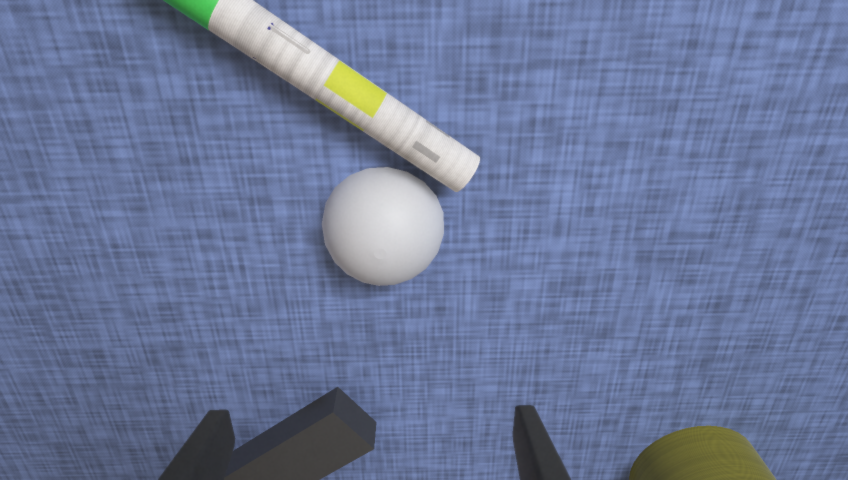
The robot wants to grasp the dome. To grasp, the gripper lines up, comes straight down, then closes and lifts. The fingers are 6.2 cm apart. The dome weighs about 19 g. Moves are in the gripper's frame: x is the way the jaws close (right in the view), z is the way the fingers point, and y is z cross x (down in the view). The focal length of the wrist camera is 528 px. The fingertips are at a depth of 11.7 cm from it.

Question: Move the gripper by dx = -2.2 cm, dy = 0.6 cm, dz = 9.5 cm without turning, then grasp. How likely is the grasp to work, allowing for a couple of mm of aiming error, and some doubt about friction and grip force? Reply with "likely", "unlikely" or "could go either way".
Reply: unlikely

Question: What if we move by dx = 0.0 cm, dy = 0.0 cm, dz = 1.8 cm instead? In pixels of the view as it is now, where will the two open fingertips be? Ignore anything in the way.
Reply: [254, 370] and [501, 367]

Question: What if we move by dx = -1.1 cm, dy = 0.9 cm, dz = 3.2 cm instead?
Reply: [234, 363] and [454, 360]
